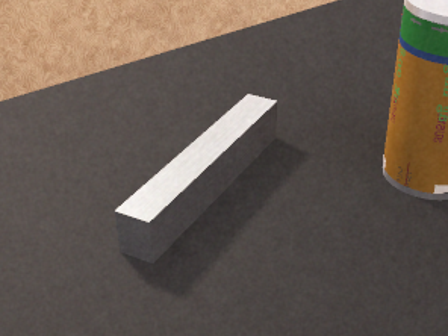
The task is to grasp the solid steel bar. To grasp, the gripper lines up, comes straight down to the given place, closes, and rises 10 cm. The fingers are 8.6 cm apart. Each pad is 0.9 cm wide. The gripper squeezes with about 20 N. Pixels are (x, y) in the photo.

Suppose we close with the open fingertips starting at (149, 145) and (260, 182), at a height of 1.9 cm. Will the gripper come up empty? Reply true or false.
false
